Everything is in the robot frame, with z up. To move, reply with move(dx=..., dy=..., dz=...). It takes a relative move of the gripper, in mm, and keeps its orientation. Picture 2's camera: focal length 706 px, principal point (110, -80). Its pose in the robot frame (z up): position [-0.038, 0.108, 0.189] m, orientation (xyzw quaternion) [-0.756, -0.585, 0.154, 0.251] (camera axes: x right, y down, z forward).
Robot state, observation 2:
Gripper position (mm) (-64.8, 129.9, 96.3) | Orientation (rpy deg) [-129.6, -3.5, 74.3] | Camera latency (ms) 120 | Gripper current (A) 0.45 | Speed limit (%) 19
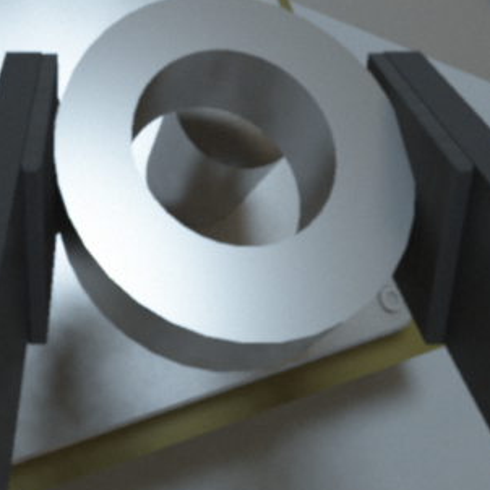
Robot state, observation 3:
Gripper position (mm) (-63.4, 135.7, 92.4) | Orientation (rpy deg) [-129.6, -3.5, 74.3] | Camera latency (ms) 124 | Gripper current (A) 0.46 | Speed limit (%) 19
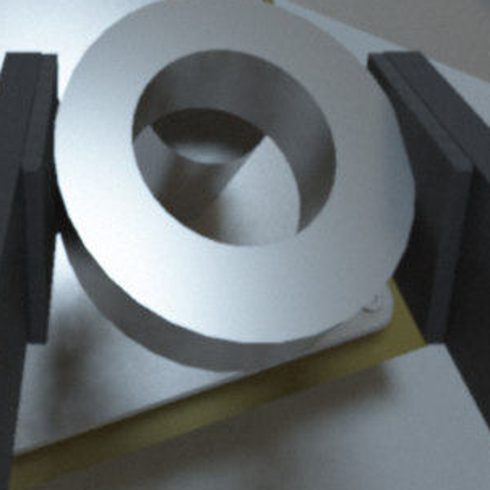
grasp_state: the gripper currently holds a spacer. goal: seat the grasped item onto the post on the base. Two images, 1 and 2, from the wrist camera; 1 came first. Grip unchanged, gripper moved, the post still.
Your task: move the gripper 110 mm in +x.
move(dx=110.0, dy=0.0, dz=0.0)

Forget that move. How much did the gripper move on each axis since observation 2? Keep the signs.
(1.4, 5.8, -3.9)

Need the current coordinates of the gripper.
(-63.4, 135.7, 92.4)
